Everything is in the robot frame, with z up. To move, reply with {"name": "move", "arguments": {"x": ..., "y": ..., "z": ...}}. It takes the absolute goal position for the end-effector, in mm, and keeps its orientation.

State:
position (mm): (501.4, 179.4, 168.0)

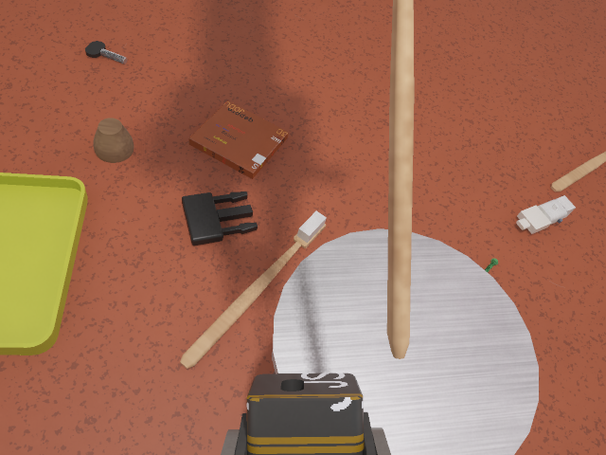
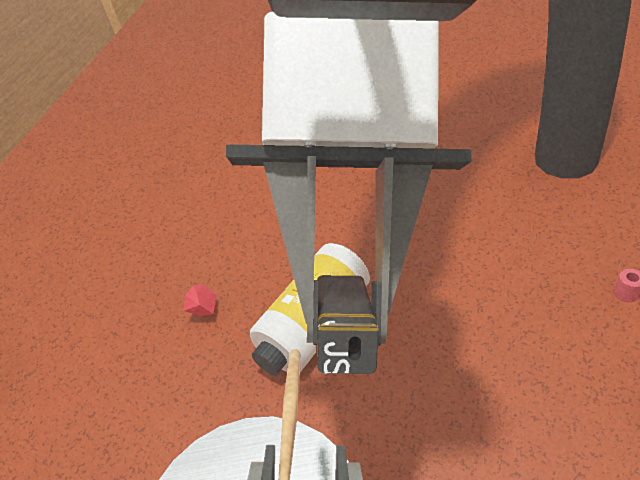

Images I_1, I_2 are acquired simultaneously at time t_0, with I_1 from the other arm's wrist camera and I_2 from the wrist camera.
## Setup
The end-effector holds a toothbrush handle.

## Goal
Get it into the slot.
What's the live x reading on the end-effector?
501.4
